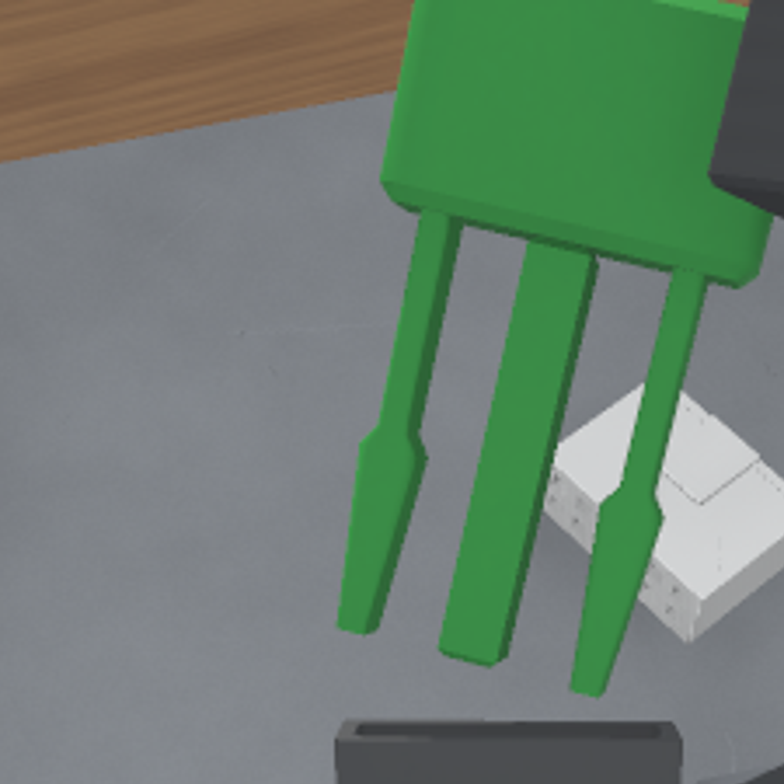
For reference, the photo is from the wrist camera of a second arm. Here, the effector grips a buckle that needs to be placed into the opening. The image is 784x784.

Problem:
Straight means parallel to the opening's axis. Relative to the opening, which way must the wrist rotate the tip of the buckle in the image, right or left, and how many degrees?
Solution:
Right, 12.9 degrees
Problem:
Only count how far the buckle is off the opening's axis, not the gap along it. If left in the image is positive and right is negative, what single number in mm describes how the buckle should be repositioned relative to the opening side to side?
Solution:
-3 mm
